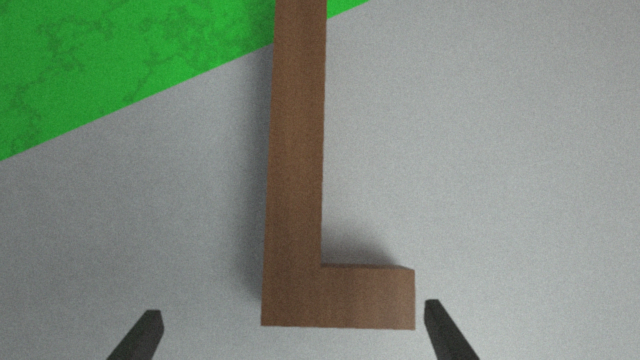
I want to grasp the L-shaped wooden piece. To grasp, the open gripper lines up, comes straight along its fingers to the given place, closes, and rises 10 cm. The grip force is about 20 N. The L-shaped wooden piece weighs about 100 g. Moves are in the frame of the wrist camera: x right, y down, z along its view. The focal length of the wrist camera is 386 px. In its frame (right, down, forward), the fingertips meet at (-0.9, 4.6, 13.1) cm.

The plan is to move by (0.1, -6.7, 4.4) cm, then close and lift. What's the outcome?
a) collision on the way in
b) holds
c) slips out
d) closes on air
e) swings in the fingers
d

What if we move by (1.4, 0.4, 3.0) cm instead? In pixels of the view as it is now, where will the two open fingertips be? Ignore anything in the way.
(225, 304) and (439, 296)

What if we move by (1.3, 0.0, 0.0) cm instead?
(201, 319) and (463, 310)

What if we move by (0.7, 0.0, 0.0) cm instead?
(184, 319) and (445, 310)

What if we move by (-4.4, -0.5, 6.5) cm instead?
(127, 263) and (302, 257)
